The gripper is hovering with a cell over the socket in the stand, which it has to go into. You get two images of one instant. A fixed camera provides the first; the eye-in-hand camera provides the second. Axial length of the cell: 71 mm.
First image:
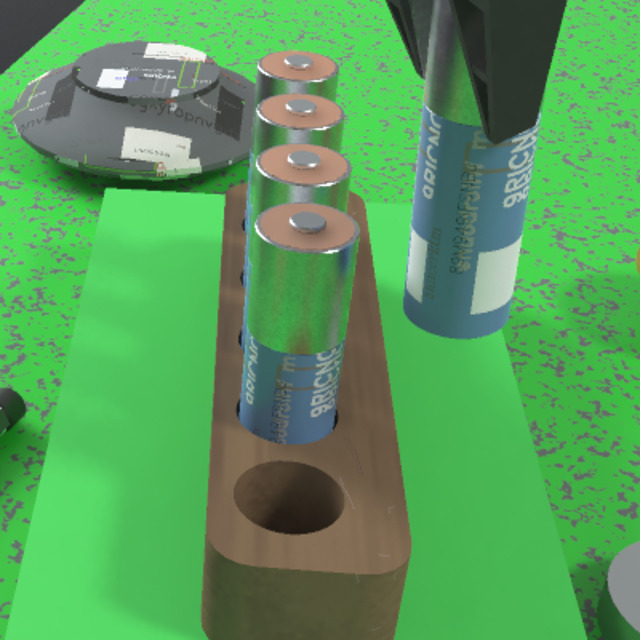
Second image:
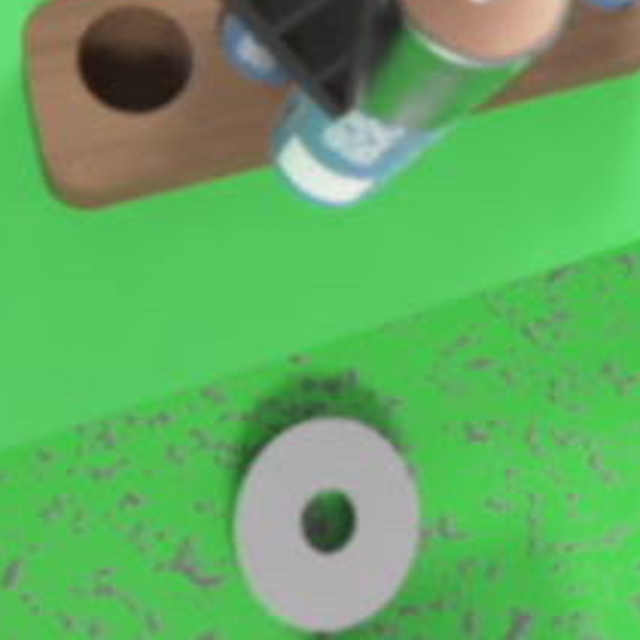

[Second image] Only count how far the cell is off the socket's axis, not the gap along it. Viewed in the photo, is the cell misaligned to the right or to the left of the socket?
Right

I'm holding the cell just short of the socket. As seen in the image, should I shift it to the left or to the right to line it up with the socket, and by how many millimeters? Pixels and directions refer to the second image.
To the left, 30.8 mm

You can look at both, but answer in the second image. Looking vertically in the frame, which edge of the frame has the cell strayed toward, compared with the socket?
The bottom edge

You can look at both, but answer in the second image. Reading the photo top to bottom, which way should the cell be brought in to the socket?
Toward the top

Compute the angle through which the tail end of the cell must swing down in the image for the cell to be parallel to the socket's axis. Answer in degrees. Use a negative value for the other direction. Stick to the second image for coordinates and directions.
3

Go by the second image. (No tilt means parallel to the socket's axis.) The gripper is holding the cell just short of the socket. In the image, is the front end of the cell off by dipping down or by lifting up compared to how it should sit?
down

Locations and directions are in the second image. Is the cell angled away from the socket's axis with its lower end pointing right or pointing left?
right

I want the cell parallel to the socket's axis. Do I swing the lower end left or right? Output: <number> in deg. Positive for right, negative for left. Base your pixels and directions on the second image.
-3
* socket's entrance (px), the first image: (288, 496)
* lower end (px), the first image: (455, 310)
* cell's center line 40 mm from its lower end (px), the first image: (478, 129)
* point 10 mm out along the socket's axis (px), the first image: (293, 458)
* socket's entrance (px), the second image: (135, 58)
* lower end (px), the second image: (328, 147)
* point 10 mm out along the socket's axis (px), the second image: (140, 43)
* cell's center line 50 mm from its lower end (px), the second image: (420, 40)
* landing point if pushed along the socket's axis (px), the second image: (284, 182)
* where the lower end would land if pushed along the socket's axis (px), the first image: (430, 437)
